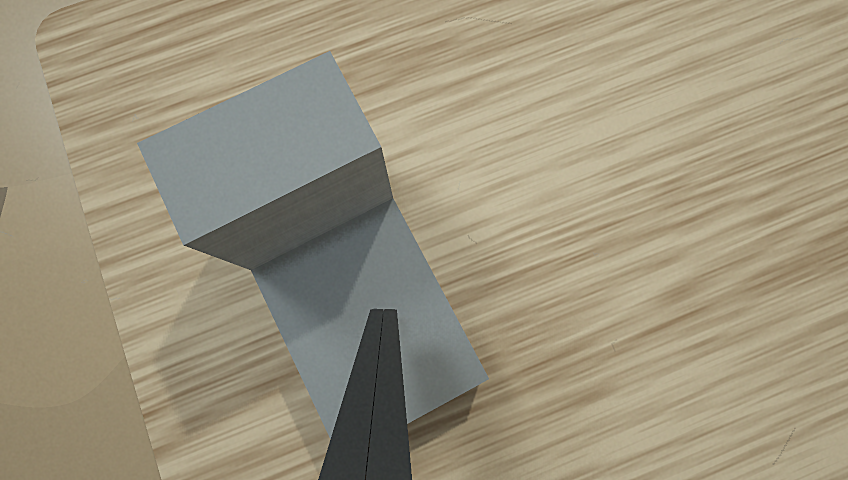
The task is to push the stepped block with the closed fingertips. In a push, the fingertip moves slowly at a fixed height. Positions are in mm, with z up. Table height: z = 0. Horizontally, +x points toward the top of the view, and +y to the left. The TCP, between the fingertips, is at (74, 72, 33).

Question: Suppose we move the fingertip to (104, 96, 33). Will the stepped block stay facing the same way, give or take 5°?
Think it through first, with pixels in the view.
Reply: The push goes from (384, 317) to (293, 198).
In the view, it goes mostly up.
The center of mass is at (326, 243). Projected to the push's height, it's at (317, 235).
The push's line passes through the center of mass.
Pushing up, through the center of mass, slides it with almost no turn.
Answer: Yes
